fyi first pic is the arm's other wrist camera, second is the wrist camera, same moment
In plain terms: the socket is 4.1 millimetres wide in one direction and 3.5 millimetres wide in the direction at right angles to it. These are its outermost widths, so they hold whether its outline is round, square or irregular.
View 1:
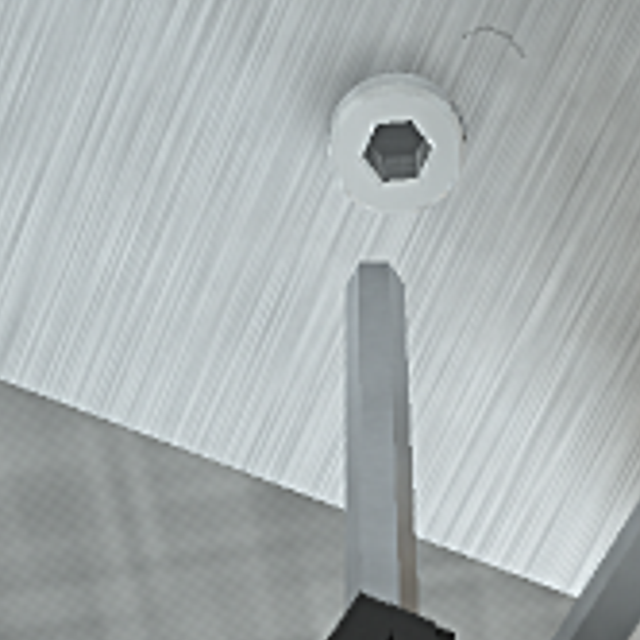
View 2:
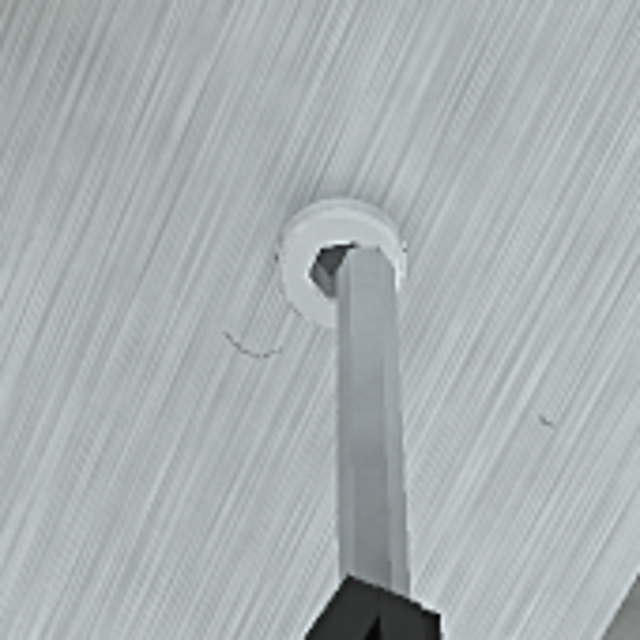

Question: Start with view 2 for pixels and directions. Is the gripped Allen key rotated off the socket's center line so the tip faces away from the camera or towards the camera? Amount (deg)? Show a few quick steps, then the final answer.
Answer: If it were straight, the gripped Allen key would be seen about 24° from end-on
It's seen about 24° from end-on
Its tail end leans 24 - 24 = 0°
Answer: 0°

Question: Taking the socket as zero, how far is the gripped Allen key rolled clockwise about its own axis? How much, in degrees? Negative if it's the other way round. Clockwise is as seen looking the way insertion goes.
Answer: 3

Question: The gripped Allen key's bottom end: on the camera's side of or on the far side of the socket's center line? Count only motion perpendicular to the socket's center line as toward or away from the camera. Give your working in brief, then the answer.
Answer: View 2: tip at (365, 269), socket at (341, 273)
View 1: tip at (374, 284), socket at (397, 153)
Let g be the gap along the axis, d the offset away from view 2's camera, and s the offset to the right in view 2
s ≈ 1.5 mm
In view 2 it looks -0.2 mm out along the axis: 0.41 g + 0.91 d - 0.01 s = -0.2
In view 1 it looks 7.1 mm out along the axis: 0.37 g - 0.93 d - 0.03 s = 7.1
Solving: g = 8.8 mm, d = -4.2 mm
Answer: Camera's side
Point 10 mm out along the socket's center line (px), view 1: (400, 222)
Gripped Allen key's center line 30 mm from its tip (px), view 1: (380, 549)
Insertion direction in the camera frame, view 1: [0.01, -0.55, 0.83]
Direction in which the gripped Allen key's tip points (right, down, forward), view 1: [0.01, -0.55, 0.83]
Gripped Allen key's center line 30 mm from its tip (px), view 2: (372, 525)
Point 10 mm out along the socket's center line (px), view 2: (341, 344)
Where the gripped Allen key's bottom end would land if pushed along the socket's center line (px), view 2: (364, 208)
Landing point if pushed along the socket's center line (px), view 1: (373, 221)
